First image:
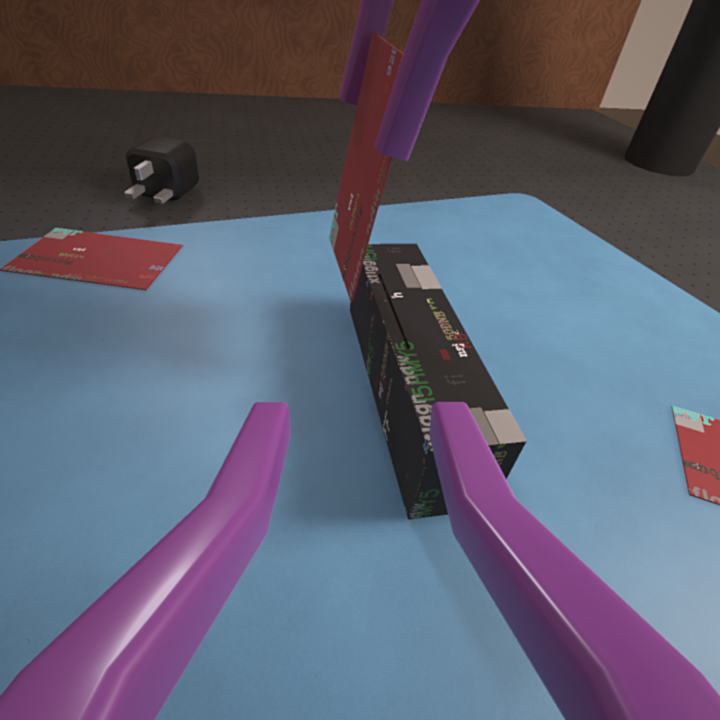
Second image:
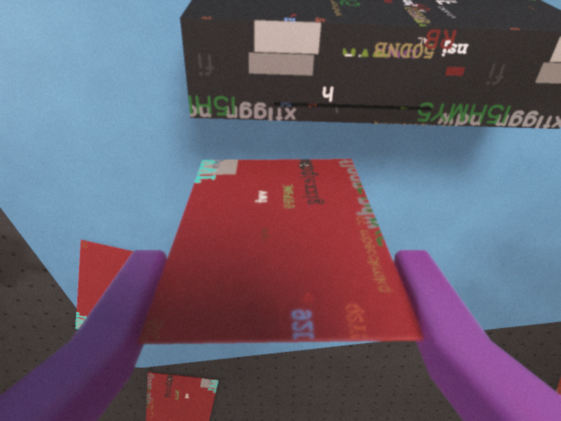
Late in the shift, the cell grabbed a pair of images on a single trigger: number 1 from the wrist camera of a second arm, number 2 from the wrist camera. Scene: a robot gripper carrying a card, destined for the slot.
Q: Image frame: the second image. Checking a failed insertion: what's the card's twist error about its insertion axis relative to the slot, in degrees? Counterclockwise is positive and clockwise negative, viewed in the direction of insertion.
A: 2°

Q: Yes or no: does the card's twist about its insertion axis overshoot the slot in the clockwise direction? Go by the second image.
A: No

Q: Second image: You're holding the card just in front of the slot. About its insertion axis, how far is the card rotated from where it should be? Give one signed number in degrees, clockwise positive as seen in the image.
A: -2°

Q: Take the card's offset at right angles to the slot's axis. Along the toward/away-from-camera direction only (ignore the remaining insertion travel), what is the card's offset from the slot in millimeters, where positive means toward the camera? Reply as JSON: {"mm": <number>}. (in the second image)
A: {"mm": -14}

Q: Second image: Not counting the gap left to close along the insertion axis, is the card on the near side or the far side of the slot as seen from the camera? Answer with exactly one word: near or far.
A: far

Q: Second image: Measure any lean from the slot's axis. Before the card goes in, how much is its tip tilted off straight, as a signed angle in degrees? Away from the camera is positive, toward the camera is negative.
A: +8°

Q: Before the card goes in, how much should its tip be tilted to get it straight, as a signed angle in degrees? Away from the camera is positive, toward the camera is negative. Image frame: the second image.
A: -8°

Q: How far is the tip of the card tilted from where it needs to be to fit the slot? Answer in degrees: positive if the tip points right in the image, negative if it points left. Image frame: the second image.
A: -2°

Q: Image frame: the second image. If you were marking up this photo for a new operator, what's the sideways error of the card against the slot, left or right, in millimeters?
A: Left, 29 mm

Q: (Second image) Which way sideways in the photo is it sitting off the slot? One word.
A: left

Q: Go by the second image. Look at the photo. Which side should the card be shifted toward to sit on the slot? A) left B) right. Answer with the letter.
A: B
